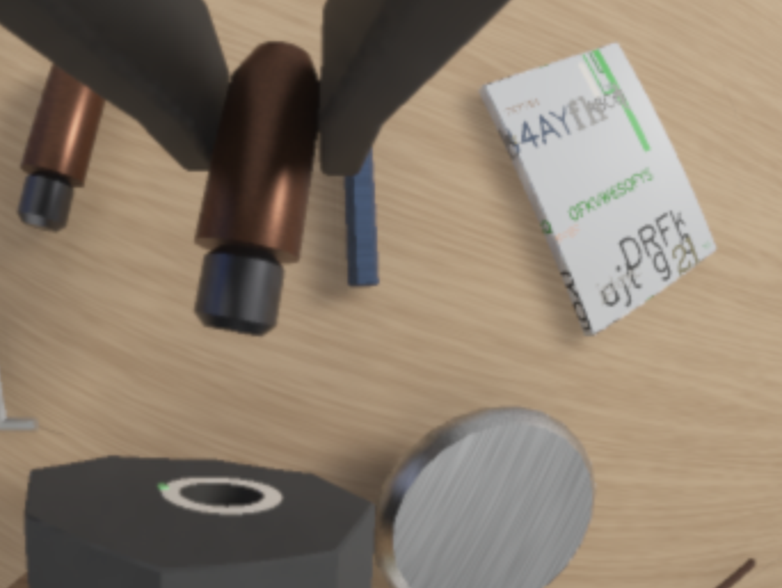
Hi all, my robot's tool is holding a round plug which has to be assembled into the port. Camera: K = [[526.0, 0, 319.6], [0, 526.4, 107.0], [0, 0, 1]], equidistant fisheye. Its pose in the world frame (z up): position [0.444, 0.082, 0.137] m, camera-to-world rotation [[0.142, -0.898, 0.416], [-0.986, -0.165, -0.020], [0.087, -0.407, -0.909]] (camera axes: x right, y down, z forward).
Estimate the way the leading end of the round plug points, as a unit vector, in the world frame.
[-1.00, -0.01, 0.04]
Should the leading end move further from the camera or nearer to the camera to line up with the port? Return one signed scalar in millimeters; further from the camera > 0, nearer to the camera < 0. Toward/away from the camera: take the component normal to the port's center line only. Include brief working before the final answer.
Leading end at [232, 332], port at [221, 494]
Gap along the axis ≈ 29.9 mm
Pushed straight in, it lands at [227, 501]
Its miss has a component of 7.1 px nearer to the camera
Scale that way ≈ 1.74 px/mm
Offset = 7.1 / 1.74 = 4.1 mm
Answer: 4.1
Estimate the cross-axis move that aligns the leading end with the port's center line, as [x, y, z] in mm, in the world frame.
[-0.2, 1.3, -4.0]
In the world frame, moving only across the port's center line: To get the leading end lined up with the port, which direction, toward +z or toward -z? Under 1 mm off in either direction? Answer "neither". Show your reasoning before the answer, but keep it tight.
Move to the right ≈ -1.0 mm, along [0.12, -0.99, -0.08]
Move further from the camera ≈ 4.1 mm, along [-0.01, 0.08, -1.00]
z: -1.0 × -0.08 + 4.1 × -1.0 = -4.0 mm
Answer: -z
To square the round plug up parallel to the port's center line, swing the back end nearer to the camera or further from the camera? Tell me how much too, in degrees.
2° nearer
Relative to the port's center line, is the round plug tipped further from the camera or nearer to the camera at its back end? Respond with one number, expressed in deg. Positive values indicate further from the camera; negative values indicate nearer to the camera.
2
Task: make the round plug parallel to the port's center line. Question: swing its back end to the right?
no
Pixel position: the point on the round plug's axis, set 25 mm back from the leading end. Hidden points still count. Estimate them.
[257, 191]
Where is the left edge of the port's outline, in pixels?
[178, 490]
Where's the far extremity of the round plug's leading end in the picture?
[232, 332]
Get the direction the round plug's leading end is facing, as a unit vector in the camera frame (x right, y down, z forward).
[-0.13, 0.88, -0.45]
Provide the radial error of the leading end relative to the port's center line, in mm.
4.2
